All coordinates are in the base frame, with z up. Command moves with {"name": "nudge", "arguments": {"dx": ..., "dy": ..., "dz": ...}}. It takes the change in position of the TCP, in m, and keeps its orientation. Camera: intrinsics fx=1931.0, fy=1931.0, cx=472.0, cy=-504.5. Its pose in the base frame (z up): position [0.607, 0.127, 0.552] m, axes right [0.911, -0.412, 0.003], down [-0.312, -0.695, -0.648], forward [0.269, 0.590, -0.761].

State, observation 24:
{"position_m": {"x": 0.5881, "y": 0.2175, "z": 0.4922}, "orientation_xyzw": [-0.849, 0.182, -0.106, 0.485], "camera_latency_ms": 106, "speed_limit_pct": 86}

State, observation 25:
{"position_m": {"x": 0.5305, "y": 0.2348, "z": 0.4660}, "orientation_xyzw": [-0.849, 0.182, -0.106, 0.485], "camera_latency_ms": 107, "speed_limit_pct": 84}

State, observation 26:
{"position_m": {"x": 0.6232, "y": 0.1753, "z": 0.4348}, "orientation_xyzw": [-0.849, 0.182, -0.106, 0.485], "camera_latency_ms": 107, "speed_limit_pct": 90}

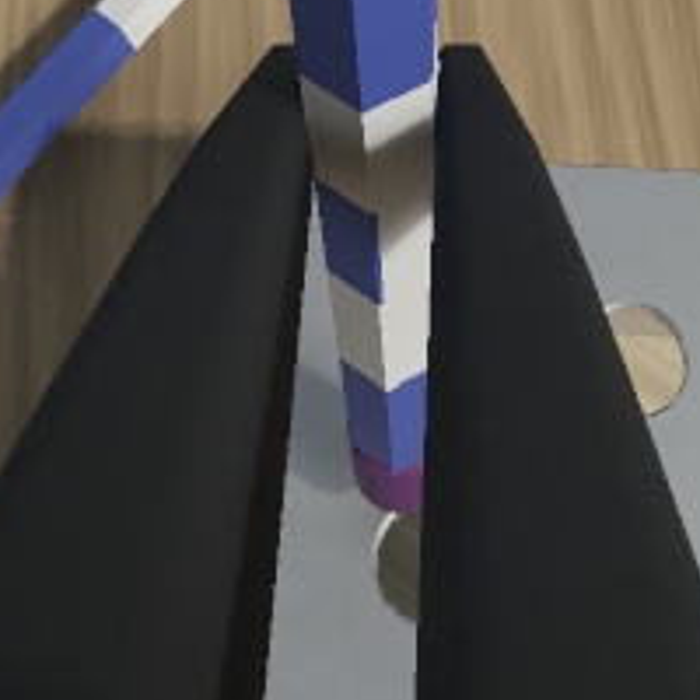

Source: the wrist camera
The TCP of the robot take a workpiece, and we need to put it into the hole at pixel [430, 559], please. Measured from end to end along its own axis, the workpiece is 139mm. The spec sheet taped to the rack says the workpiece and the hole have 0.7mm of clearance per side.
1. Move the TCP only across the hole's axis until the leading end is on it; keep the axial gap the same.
{"name": "nudge", "arguments": {"dx": -0.0002, "dy": -0.0070, "dz": 0.0000}}
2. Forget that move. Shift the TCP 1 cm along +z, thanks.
{"name": "nudge", "arguments": {"dx": 0.0000, "dy": 0.0000, "dz": 0.0100}}
